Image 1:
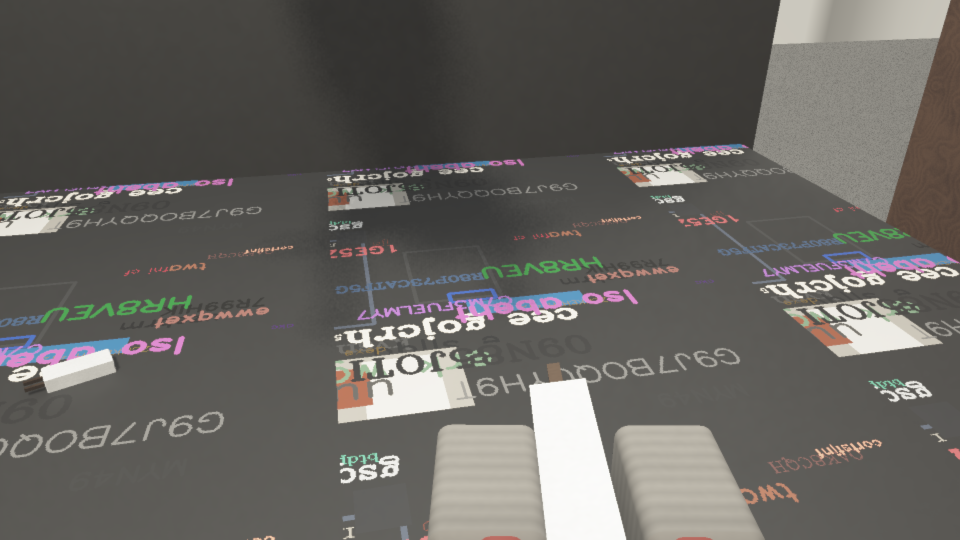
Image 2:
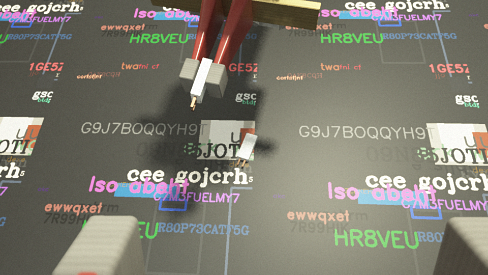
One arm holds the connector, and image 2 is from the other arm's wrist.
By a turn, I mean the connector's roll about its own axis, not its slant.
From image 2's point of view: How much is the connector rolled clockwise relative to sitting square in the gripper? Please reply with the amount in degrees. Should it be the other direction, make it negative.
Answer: 8

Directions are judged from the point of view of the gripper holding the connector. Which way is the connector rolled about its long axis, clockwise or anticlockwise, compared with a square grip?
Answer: anticlockwise

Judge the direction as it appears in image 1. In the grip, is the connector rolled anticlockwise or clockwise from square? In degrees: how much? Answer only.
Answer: 8° anticlockwise
